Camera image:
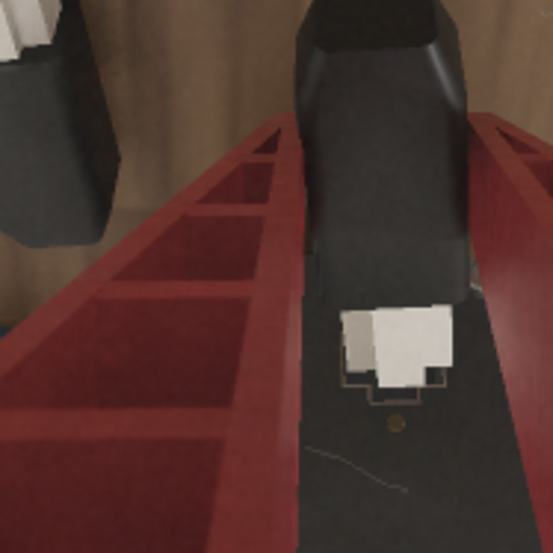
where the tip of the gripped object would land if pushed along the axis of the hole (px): (395,407)
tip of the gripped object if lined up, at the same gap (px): (395,294)
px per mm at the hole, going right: 8.1
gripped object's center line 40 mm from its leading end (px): (379,86)
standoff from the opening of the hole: 12.8 mm

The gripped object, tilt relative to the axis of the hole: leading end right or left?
right

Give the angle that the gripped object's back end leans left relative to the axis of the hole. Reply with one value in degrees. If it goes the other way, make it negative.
4.3
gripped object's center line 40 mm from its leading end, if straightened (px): (411,87)
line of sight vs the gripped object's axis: 34.1 degrees

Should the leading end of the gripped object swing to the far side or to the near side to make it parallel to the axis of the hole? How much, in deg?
0.0 degrees
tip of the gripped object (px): (399,343)

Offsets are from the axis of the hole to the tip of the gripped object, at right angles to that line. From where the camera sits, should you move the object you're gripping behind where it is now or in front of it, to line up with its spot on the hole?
Behind
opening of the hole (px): (392,358)
